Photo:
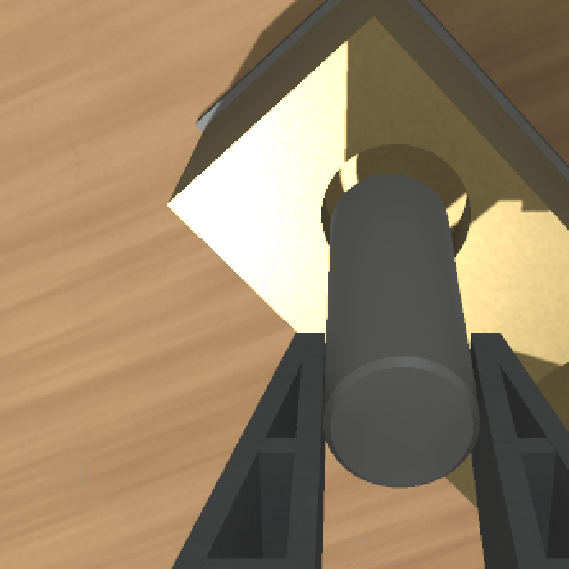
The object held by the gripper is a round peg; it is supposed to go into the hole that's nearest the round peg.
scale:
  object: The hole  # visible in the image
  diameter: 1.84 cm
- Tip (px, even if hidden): (389, 226)
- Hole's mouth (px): (395, 216)
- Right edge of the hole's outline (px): (470, 215)
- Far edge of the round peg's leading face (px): (389, 274)
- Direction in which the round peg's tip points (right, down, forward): [0.00, -0.46, 0.89]
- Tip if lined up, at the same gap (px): (395, 222)
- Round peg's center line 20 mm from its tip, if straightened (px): (389, 291)
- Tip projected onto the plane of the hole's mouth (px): (389, 220)
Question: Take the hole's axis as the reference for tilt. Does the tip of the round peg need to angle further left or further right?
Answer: Further right
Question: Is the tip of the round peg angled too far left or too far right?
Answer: Too far left
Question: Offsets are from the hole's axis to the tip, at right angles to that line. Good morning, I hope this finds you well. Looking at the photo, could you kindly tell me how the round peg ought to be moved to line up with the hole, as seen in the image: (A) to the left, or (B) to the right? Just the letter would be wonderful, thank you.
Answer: B
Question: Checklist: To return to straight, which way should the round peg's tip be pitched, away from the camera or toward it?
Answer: The tip should be pitched 5.0° away from the camera.
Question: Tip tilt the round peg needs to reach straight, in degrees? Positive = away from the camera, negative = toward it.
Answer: +5.0°
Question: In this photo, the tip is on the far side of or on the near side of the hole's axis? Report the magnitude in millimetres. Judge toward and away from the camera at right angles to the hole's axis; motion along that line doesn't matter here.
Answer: 0.6 mm to the far side
